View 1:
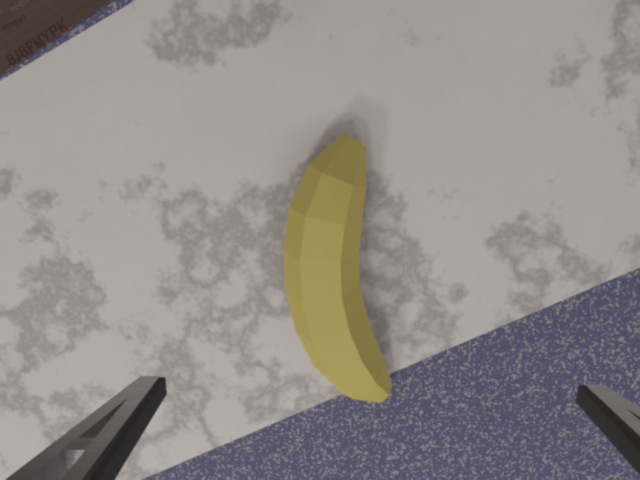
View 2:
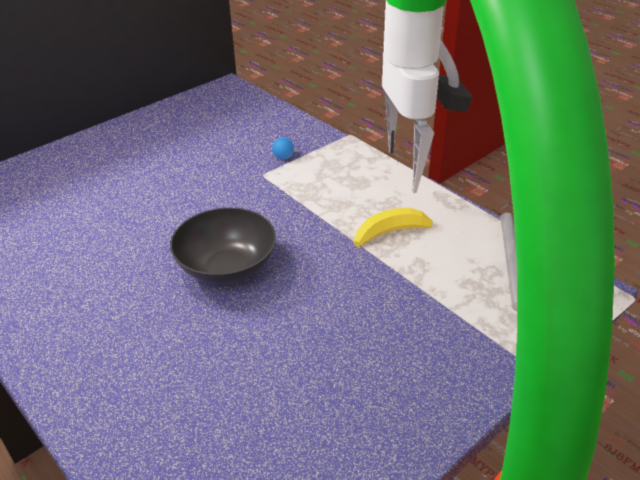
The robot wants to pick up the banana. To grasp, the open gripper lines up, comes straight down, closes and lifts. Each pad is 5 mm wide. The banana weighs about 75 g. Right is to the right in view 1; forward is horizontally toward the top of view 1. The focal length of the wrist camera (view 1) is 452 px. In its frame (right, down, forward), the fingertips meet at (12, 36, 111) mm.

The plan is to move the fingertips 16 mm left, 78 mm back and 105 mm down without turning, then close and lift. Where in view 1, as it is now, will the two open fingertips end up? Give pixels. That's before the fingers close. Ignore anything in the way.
(221, 406) and (416, 410)

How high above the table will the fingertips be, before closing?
9 mm

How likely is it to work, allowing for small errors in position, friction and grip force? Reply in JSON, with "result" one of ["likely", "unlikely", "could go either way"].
{"result": "unlikely"}

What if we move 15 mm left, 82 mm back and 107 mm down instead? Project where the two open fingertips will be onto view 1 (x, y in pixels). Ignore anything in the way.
(224, 409) and (416, 413)

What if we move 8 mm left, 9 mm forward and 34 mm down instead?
(177, 298) and (497, 303)

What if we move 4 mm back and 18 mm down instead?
(190, 362) and (540, 368)

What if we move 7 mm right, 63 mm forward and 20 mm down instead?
(199, 122) and (598, 125)

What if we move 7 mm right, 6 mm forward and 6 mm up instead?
(186, 376) and (626, 384)

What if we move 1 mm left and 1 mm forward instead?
(163, 380) and (573, 388)
